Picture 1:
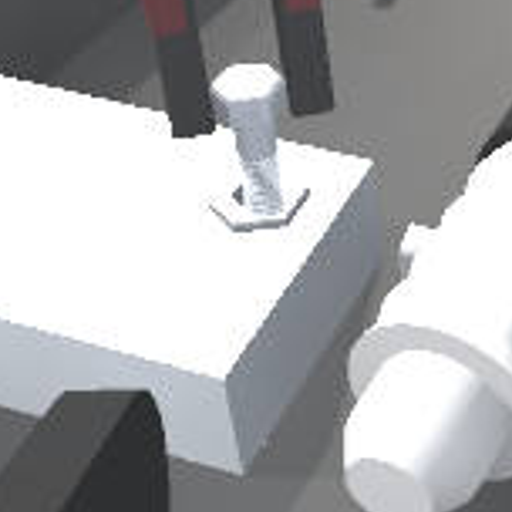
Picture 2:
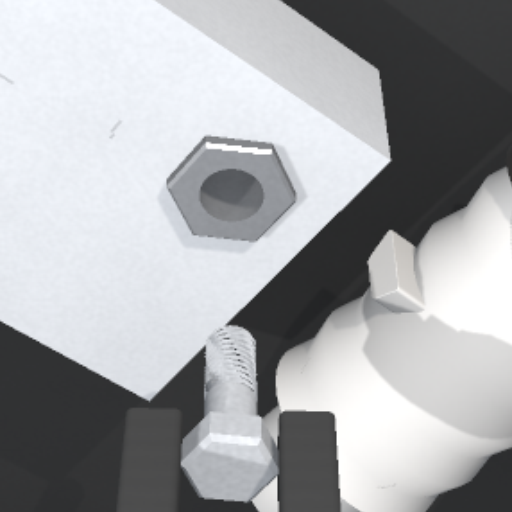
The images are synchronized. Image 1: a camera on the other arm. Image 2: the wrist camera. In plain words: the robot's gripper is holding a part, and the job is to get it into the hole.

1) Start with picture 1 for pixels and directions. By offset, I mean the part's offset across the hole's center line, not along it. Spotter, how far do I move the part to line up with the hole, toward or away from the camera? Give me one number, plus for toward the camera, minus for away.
-15 mm
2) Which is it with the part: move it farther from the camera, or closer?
Move it farther from the camera, 15 mm.
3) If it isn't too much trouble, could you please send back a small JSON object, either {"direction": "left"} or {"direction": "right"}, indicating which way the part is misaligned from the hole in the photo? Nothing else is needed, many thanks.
{"direction": "right"}
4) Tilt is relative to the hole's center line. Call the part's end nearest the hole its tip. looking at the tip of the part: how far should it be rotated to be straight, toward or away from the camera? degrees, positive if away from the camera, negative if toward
+3.0°
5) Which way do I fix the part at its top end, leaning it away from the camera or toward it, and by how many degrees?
Toward the camera, 3.0°
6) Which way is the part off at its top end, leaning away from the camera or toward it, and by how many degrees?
Away from the camera, 3.0°
